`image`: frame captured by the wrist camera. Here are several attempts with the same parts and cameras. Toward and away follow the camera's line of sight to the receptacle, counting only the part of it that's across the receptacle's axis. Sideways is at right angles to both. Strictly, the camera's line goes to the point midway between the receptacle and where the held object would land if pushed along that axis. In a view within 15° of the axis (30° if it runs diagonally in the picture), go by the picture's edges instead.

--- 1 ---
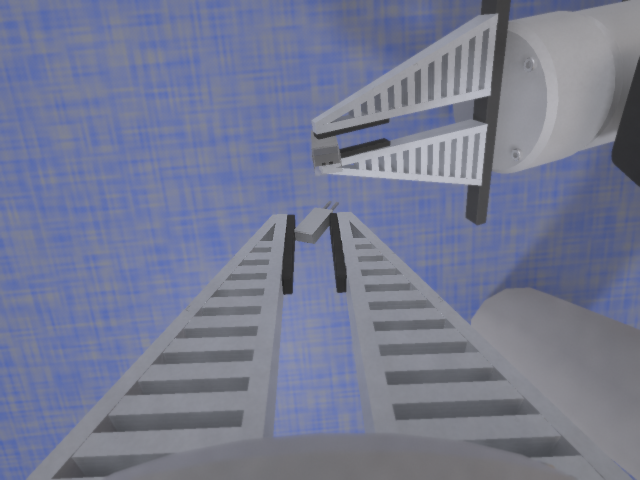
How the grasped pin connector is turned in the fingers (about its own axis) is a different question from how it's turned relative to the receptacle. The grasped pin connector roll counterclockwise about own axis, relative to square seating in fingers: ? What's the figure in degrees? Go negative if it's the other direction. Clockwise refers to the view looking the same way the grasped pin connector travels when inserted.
5
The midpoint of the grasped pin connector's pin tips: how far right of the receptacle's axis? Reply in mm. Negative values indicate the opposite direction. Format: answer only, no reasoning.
0.2
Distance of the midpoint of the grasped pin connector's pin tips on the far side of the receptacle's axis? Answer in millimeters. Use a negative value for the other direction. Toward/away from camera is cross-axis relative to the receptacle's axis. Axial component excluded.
7.9
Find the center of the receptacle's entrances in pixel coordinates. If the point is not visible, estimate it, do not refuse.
[327, 164]
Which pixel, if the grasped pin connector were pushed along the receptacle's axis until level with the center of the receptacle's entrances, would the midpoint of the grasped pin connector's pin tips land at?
[331, 185]

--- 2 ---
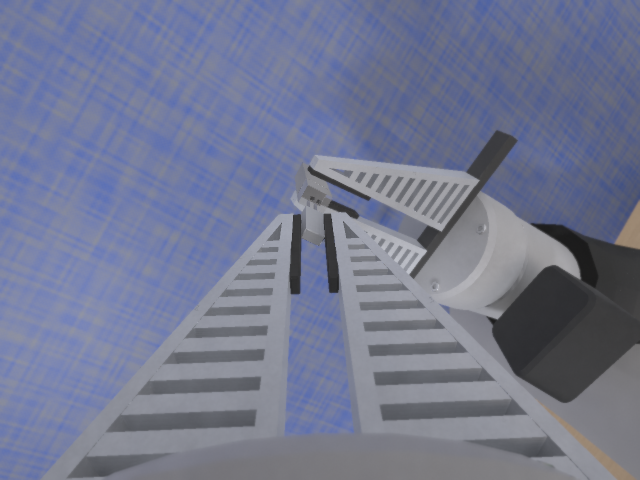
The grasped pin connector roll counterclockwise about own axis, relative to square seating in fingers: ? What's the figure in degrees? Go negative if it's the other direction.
-30
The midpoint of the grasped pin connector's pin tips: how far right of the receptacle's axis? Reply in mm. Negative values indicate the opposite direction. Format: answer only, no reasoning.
-1.4
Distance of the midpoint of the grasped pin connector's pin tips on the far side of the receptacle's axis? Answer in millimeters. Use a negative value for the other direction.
-1.2
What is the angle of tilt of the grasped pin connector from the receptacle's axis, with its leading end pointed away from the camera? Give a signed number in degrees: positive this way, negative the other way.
-5
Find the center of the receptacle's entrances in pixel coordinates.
[315, 200]
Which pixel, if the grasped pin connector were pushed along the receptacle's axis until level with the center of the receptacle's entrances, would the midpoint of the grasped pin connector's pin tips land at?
[310, 198]

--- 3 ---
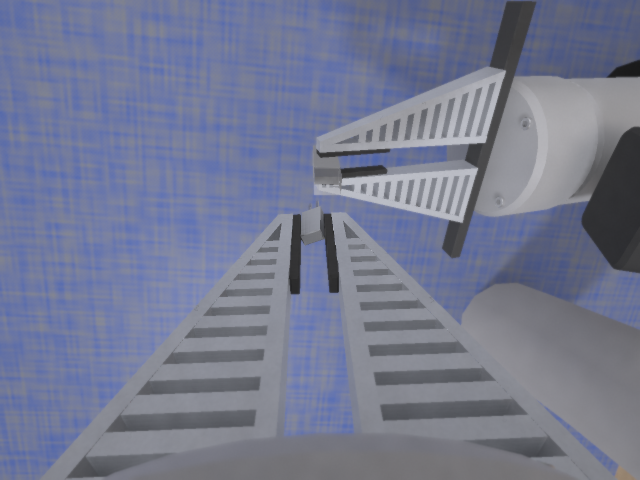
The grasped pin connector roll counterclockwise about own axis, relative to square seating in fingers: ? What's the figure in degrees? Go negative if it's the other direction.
21
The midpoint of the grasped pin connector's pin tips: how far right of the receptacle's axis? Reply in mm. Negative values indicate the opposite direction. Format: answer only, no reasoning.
-5.2
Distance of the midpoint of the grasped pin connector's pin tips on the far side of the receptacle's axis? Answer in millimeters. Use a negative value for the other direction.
0.4
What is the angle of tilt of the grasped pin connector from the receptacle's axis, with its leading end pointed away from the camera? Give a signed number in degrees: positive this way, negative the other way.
1
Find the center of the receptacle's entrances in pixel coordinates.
[327, 185]
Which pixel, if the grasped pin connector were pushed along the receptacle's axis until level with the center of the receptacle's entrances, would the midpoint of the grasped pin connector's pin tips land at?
[313, 188]

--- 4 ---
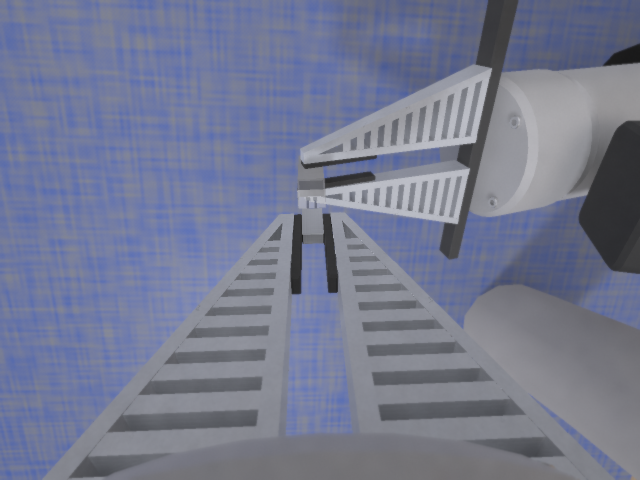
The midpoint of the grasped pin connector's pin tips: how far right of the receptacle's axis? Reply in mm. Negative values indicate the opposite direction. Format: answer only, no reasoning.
-0.1
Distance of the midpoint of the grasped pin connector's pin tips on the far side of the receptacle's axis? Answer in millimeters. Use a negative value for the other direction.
-2.9
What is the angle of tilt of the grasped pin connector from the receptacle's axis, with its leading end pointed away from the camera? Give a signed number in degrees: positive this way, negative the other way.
-1
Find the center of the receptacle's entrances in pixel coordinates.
[311, 199]
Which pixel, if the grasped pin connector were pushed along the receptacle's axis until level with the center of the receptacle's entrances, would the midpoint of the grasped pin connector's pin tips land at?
[311, 191]

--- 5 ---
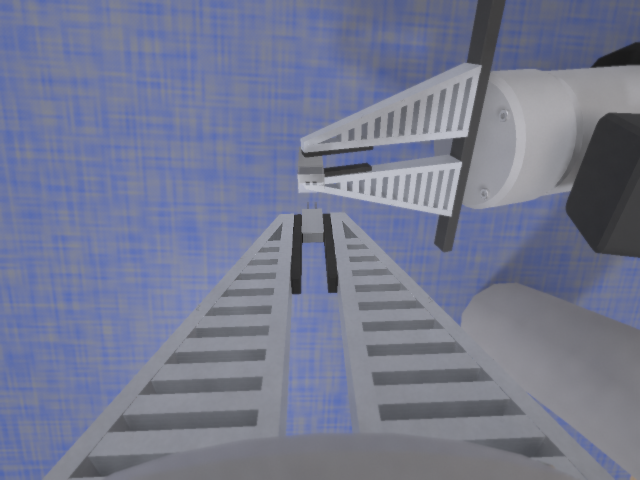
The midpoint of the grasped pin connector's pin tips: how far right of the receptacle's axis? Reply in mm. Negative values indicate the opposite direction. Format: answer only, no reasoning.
0.0
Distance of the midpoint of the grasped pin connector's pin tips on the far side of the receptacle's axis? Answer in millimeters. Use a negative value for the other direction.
0.0
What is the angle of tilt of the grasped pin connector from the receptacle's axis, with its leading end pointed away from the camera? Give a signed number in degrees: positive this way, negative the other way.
0
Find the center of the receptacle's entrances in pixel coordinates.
[311, 183]
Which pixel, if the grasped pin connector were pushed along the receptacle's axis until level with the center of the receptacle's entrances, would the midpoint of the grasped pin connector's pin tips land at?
[311, 183]

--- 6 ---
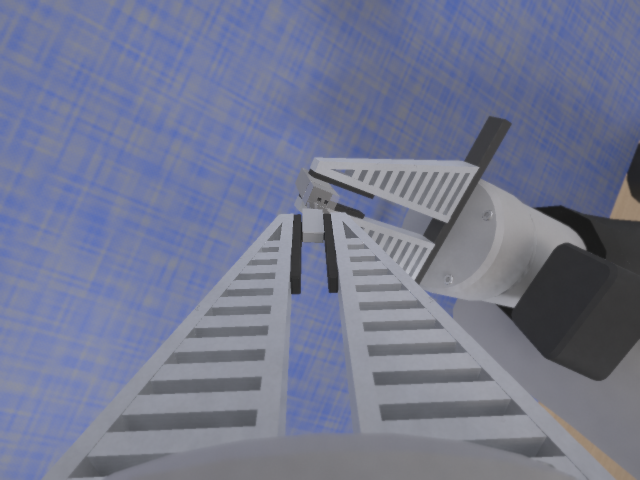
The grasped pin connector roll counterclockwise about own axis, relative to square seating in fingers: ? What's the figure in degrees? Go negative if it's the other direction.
-5
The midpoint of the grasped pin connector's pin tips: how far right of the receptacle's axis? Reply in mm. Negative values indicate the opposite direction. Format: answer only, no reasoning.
-3.4
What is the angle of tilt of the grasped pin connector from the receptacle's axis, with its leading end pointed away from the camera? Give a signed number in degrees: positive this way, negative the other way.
-5
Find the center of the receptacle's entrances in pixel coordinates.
[322, 201]
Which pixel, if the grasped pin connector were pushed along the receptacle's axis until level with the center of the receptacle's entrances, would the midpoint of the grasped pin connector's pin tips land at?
[311, 202]

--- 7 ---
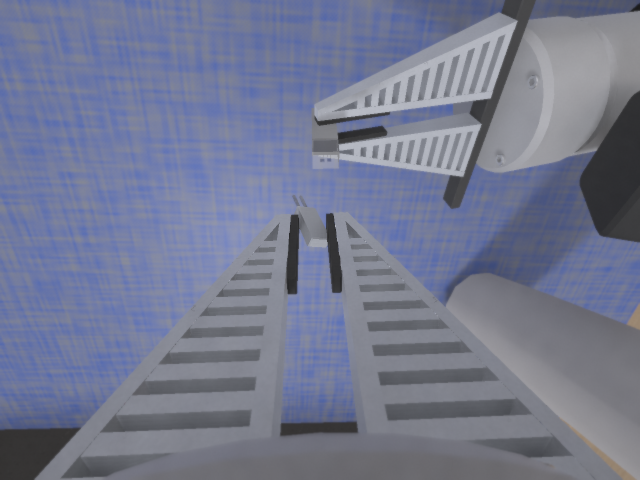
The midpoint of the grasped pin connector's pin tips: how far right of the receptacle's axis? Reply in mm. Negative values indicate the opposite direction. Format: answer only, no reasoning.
-9.9
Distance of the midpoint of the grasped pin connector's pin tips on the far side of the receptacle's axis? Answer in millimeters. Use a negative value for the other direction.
-0.5
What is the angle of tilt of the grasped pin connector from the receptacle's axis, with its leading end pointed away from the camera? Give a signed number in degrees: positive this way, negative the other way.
0
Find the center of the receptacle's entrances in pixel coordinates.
[325, 160]
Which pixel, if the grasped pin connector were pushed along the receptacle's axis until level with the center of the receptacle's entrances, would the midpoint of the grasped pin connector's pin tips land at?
[298, 159]

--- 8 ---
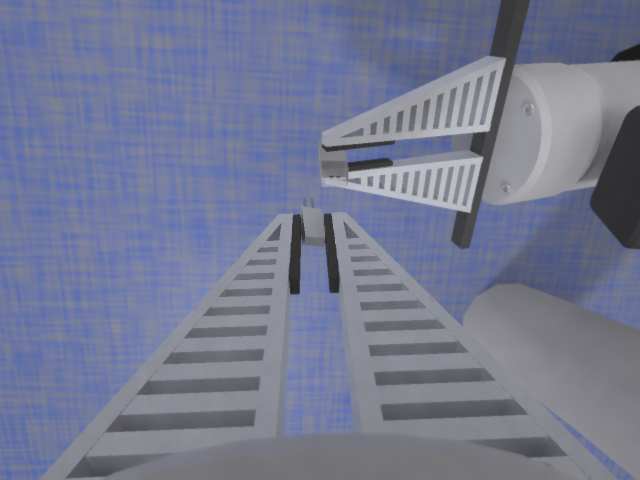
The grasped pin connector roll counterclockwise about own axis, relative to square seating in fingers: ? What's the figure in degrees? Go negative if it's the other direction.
-16
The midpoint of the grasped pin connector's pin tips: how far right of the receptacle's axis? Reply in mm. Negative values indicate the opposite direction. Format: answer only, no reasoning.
-9.9
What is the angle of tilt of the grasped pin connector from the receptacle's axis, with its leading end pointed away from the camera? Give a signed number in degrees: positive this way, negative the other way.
-9
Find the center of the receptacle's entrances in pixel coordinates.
[334, 177]
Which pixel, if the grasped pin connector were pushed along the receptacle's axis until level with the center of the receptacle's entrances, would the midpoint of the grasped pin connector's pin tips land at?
[307, 180]
